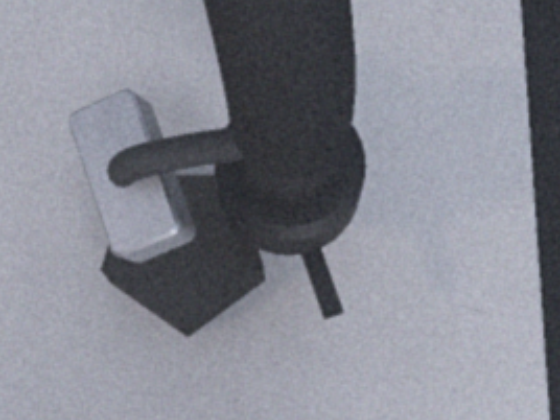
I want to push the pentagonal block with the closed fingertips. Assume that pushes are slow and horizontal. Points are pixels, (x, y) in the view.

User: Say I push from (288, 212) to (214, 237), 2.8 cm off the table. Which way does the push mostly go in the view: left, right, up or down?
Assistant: left

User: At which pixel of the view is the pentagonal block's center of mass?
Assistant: (184, 250)

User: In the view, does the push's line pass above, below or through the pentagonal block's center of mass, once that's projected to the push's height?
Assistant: Through it

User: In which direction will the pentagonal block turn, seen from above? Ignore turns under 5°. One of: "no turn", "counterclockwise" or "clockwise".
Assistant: no turn
